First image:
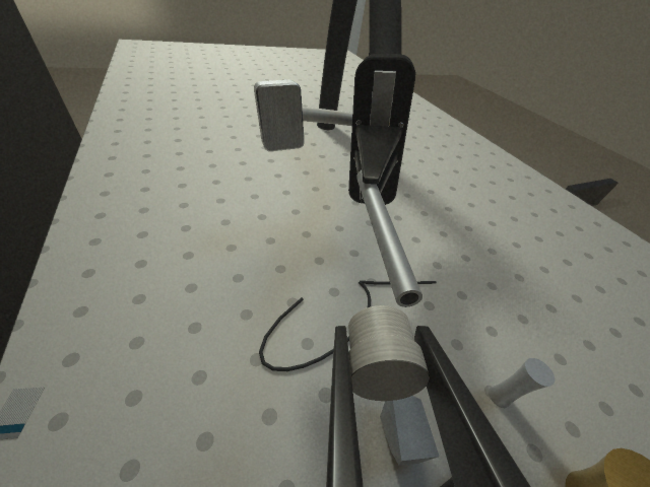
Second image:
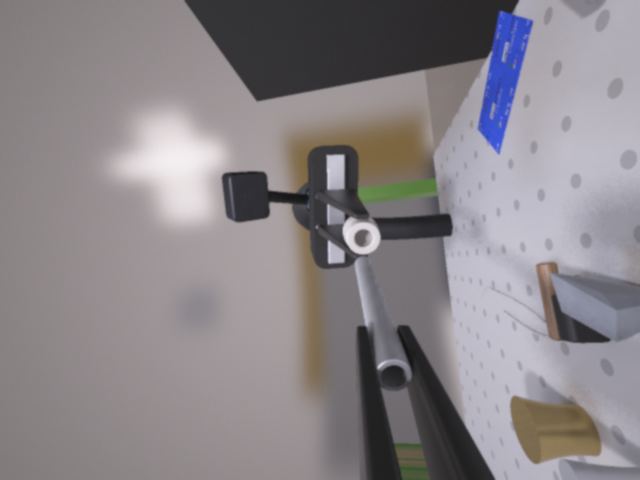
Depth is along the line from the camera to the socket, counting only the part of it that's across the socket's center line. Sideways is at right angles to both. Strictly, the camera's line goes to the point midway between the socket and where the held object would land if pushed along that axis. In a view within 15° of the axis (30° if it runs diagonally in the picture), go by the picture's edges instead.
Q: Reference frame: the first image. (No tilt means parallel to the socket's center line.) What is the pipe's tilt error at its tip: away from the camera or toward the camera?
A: The tip is off by 4° away from the camera.
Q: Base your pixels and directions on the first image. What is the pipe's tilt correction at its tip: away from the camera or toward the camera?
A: The tip needs 4° toward the camera.
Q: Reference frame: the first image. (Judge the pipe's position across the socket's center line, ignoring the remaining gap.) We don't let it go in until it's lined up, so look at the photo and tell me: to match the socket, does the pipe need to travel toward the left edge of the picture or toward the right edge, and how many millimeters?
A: Toward the left edge, 15.1 mm
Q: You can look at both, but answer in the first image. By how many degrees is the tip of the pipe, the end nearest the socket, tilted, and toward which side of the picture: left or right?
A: 3° to the right
